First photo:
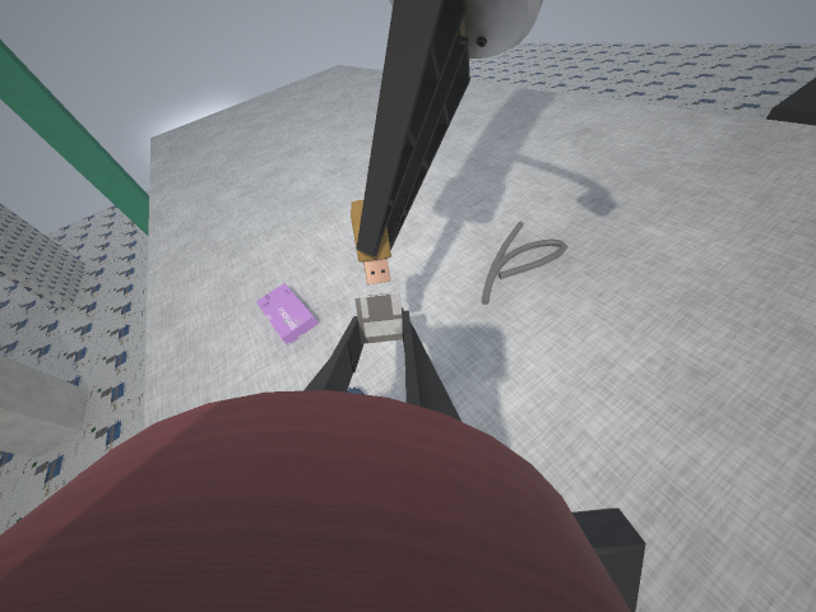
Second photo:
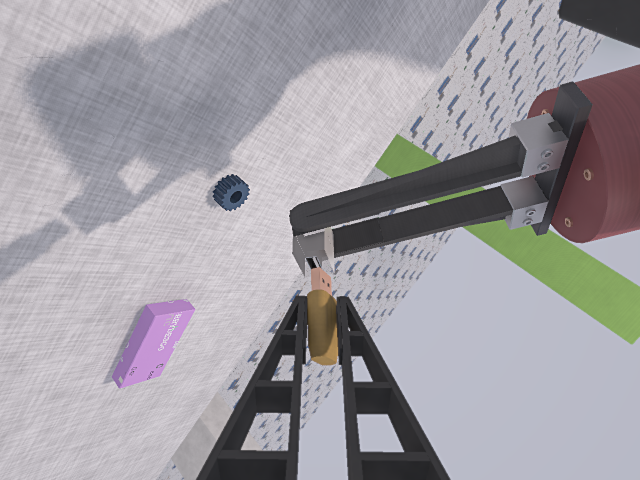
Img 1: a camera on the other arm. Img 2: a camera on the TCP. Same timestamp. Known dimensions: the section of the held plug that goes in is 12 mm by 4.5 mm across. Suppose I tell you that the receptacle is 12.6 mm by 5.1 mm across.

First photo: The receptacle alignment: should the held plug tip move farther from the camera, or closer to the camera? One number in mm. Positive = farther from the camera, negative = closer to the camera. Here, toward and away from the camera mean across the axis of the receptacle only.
3.8
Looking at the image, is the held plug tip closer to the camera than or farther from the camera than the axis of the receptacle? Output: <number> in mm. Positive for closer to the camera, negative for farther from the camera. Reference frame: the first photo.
3.8
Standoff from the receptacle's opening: 6.2 mm
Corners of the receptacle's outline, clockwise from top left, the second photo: (305, 257), (316, 256), (322, 270), (312, 271)
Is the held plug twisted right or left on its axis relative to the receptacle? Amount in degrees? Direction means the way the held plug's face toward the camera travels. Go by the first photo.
Right, 15 degrees
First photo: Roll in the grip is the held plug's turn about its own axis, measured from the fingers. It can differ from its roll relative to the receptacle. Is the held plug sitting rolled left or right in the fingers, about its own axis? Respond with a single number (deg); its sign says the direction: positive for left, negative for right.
-29
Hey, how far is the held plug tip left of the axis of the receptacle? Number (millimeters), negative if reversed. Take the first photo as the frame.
-1.0
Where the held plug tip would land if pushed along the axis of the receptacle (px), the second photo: (321, 261)
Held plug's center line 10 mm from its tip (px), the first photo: (375, 263)
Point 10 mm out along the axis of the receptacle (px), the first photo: (376, 275)
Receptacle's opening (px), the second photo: (314, 264)
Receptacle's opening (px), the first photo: (378, 294)
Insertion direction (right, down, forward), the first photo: [0.11, 0.99, 0.13]
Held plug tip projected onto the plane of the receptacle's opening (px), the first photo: (380, 294)
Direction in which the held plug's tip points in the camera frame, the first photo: [0.15, 0.98, 0.14]
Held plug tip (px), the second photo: (321, 273)
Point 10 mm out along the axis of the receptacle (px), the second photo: (314, 282)
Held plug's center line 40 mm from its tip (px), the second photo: (323, 358)
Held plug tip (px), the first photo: (379, 283)
